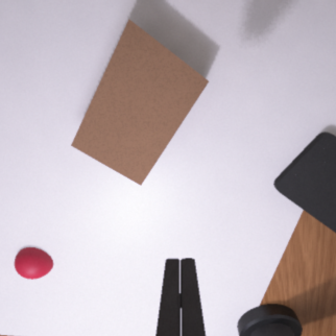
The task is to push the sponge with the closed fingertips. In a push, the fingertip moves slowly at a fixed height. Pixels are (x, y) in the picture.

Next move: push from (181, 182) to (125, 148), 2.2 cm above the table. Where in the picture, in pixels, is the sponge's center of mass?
(138, 112)

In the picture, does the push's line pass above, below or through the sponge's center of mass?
Below it

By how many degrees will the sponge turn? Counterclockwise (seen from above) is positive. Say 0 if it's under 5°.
-27
